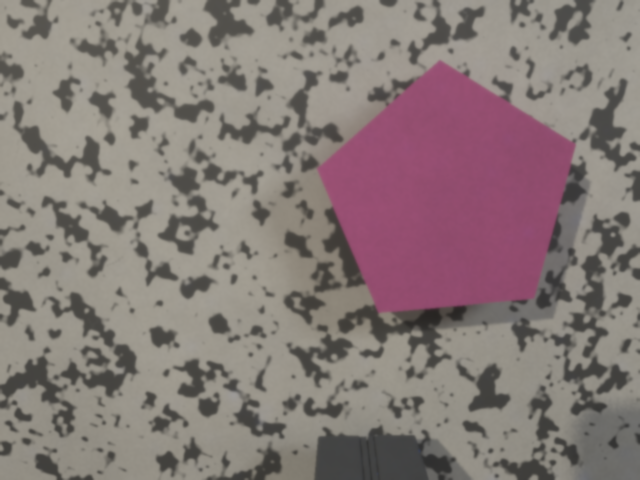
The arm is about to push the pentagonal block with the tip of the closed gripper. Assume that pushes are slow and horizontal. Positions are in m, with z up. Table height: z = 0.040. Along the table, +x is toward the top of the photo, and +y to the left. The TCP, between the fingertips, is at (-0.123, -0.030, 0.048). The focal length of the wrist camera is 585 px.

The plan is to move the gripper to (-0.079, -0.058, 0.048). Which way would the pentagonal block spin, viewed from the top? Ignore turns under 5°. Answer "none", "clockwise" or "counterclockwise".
counterclockwise
